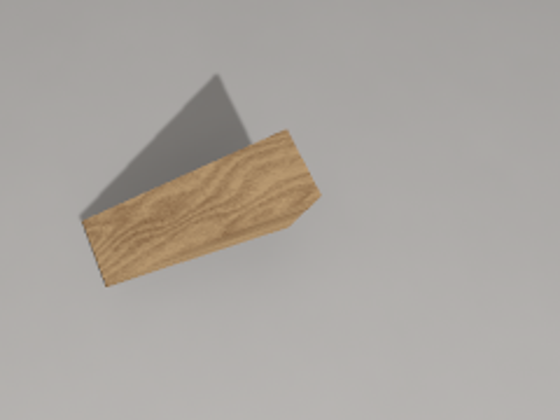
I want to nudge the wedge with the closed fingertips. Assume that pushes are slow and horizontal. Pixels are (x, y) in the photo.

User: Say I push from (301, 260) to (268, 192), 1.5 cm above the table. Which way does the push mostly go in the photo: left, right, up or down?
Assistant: up

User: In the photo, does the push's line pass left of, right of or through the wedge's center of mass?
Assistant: Right of it

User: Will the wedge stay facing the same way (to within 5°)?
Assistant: No
